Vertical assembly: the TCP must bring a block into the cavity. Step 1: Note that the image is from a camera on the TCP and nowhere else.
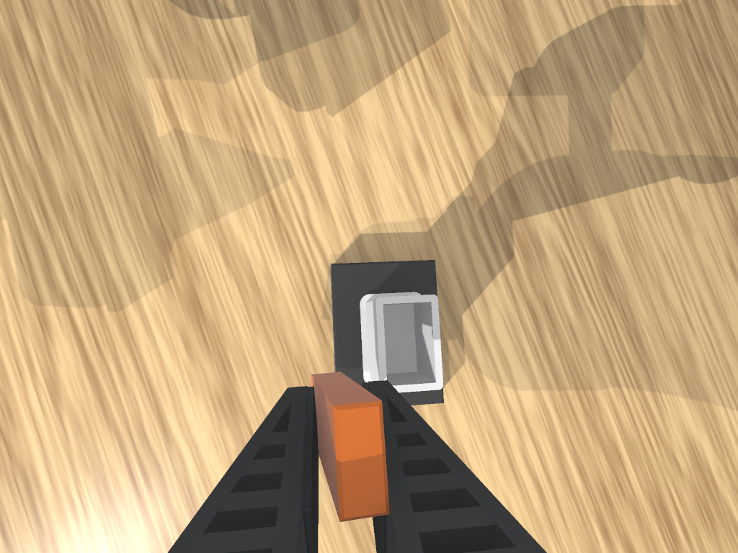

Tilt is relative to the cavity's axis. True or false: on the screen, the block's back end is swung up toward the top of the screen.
True

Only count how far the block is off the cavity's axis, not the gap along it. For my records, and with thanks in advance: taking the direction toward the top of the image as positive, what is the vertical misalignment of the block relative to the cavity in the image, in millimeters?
-15.1 mm

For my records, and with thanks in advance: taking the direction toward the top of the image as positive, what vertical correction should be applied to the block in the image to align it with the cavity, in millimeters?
+15.1 mm

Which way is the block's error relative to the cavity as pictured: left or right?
Left

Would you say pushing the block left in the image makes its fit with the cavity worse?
Yes

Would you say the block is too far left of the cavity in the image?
Yes

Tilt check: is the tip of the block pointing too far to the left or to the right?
left

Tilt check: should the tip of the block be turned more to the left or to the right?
right
